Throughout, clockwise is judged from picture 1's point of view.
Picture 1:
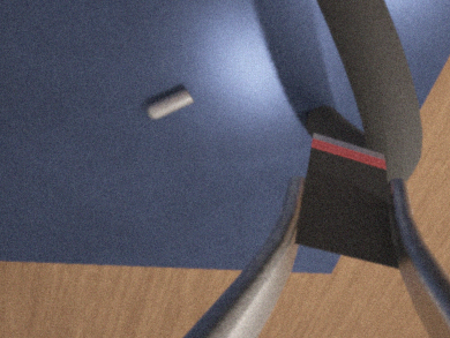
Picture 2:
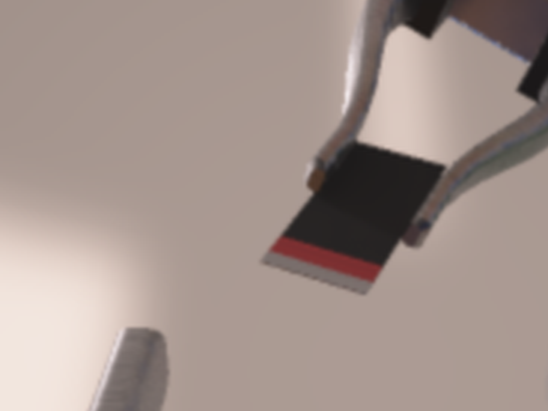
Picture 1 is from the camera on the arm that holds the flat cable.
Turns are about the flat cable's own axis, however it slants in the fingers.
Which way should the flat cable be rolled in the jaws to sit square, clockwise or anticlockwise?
Anticlockwise
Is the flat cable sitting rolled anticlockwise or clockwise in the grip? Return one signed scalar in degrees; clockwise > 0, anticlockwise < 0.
18
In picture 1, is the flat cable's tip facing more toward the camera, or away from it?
Away
